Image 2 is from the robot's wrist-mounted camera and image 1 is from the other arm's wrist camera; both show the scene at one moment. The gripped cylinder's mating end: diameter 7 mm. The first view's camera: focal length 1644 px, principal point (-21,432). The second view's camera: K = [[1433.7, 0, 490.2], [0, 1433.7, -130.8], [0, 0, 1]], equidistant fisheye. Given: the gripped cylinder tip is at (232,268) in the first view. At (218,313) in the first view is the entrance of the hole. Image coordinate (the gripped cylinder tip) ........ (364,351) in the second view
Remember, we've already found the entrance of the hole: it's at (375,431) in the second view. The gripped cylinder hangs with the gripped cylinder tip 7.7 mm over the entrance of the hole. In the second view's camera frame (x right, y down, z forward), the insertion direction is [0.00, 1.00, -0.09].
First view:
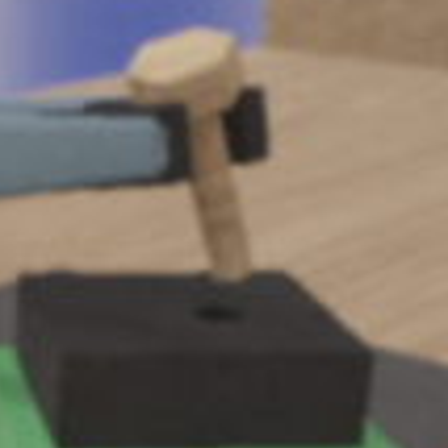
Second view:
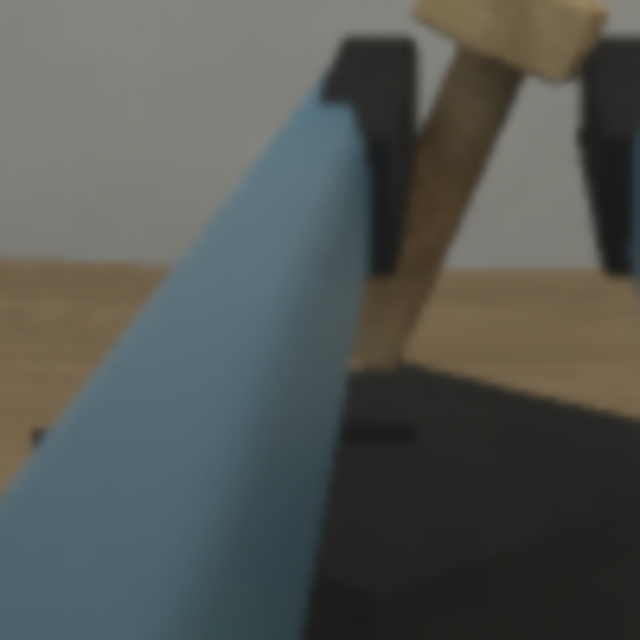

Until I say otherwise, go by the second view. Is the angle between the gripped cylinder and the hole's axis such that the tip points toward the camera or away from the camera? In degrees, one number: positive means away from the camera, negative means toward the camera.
7.4
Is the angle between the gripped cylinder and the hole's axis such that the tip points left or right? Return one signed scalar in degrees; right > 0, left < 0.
-22.6
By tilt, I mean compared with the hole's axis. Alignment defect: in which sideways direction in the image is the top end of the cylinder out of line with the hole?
Right
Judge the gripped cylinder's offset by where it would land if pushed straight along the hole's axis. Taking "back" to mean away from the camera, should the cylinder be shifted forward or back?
forward
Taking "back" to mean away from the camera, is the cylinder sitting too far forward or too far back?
too far back
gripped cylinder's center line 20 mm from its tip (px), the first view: (207,164)
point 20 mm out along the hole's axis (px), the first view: (228,195)
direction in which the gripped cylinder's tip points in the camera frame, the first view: [0.29, 0.77, 0.57]
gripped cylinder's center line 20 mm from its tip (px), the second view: (446,166)
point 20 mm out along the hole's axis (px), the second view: (373,228)
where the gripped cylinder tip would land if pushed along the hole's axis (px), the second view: (365,427)
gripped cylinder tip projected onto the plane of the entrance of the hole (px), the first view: (228,313)
